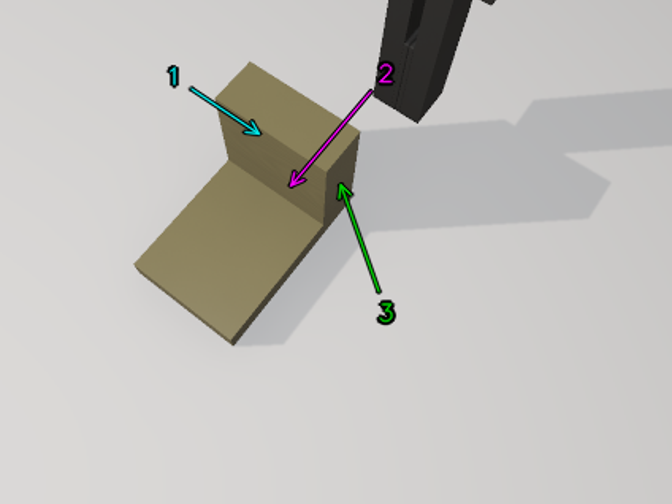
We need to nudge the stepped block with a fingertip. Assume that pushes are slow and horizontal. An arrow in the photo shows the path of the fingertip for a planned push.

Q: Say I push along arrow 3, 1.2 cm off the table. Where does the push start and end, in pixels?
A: From (378, 291) to (340, 184)

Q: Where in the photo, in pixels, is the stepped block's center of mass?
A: (267, 187)

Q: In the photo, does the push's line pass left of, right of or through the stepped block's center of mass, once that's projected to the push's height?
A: Right of it

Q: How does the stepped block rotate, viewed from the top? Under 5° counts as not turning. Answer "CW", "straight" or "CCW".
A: CCW
